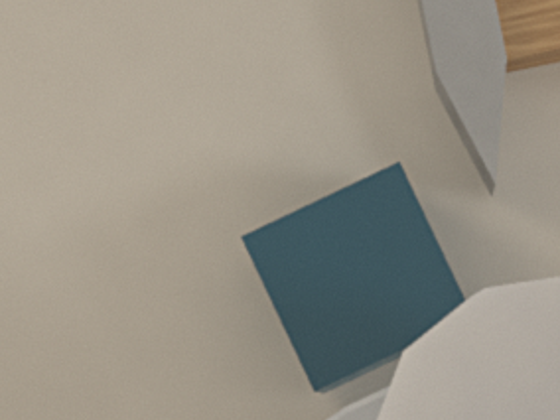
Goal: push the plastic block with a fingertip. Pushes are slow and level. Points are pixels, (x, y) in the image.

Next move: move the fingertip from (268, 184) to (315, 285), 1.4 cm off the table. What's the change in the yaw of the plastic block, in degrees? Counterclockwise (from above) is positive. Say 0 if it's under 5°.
17
